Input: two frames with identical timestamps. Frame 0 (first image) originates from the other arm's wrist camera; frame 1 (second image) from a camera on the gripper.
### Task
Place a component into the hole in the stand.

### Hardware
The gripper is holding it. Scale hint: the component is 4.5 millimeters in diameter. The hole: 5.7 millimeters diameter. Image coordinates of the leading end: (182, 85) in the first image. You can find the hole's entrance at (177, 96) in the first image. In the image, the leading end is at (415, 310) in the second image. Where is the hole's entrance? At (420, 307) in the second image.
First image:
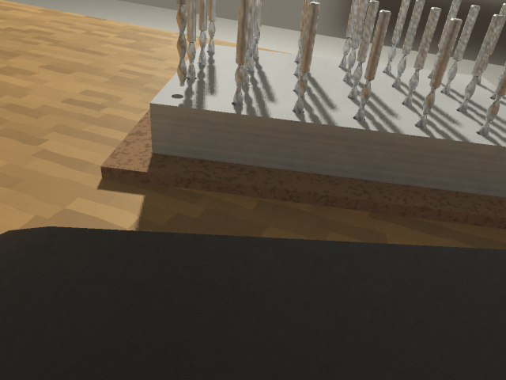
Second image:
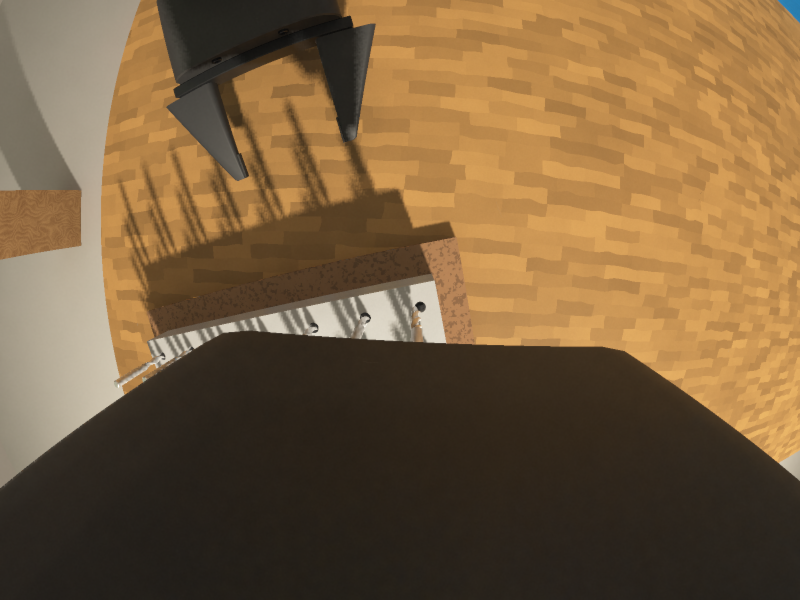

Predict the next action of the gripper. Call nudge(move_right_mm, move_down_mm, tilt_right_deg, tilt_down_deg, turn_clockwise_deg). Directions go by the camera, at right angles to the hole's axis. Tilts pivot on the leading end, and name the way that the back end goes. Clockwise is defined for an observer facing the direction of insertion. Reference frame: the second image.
nudge(2.3, -0.1, 0, 0, 0)
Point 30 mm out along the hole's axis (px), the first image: (176, 28)
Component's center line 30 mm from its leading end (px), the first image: (181, 15)
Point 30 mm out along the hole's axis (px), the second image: (421, 324)
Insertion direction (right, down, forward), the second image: [0.01, -0.22, 0.98]
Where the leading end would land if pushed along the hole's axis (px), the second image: (415, 307)
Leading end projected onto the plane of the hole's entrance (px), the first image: (182, 97)
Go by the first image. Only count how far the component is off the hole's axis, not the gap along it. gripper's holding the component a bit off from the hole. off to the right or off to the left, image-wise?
to the right
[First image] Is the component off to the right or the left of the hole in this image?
The right
